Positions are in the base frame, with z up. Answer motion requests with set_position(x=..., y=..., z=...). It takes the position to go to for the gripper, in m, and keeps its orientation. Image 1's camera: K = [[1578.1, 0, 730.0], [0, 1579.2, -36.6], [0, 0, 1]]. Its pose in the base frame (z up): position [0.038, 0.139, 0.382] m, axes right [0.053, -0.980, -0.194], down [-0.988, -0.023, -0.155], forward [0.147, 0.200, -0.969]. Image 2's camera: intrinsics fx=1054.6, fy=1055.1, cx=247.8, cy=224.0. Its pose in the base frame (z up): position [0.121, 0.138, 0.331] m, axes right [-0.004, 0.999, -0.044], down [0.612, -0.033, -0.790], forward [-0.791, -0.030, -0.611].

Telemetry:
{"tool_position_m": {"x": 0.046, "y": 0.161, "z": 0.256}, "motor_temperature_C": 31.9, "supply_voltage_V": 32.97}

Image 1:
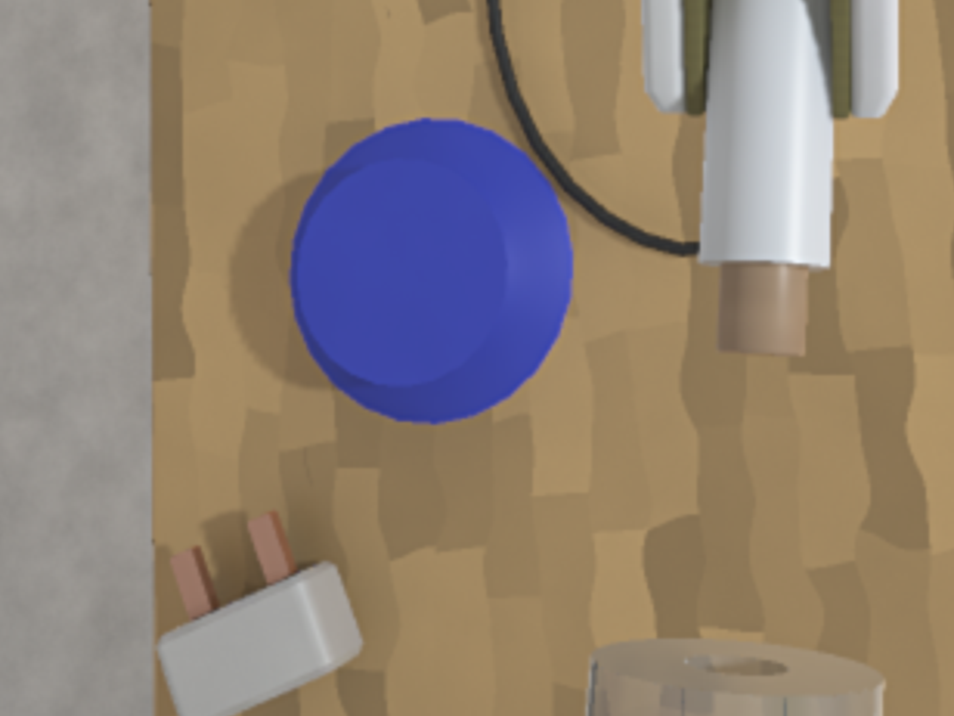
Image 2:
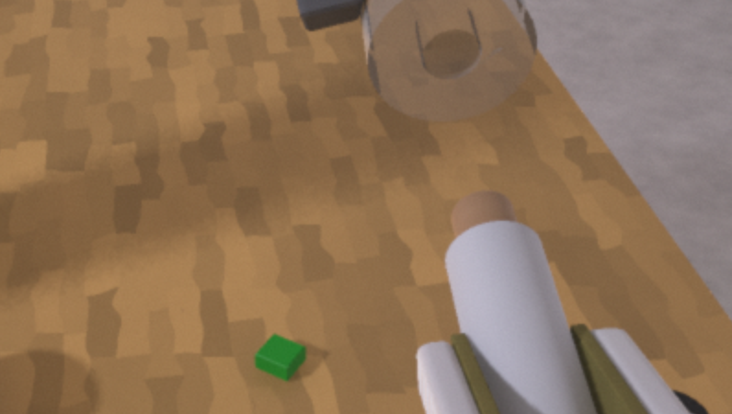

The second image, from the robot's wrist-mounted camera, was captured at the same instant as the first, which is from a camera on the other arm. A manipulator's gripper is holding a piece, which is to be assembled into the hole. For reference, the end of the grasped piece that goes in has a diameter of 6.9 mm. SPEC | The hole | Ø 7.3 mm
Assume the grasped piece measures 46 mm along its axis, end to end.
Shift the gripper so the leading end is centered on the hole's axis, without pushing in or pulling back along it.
set_position(x=0.047, y=0.160, z=0.262)
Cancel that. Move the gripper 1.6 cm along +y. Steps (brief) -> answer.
Now at {"x": 0.046, "y": 0.161, "z": 0.256}
Move by {"x": 0.000, "y": 0.016, "z": 0.000}
x: 0.046 + 0.000 = 0.046
y: 0.161 + 0.016 = 0.177
z: 0.256 + 0.000 = 0.256
Answer: set_position(x=0.046, y=0.177, z=0.256)
